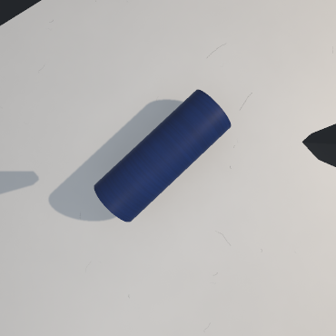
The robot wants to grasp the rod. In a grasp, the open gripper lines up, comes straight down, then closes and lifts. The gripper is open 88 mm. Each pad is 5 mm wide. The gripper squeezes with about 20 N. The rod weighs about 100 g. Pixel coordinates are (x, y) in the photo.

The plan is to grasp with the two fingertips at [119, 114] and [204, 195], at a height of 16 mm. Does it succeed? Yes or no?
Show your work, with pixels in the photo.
Way in: clear.
The fingers overlap it by 22 mm from their tips.
Width at the pads: 37 mm
Once gripped, the pads press on it head-on.
Weight: about 100 g
Center of mass: [163, 155], 1 mm horizontally from the middle of where it's gripped
The pads can hold that.
Answer: Yes
